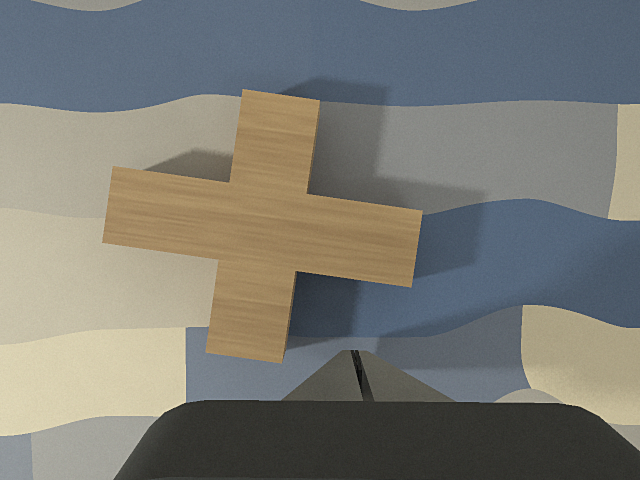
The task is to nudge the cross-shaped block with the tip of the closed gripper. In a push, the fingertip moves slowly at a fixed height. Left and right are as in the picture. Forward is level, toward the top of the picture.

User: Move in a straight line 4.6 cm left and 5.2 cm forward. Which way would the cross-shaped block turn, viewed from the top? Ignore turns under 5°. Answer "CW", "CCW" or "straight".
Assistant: CW

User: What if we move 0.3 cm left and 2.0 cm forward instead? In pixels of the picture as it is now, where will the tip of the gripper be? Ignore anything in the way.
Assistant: (346, 315)
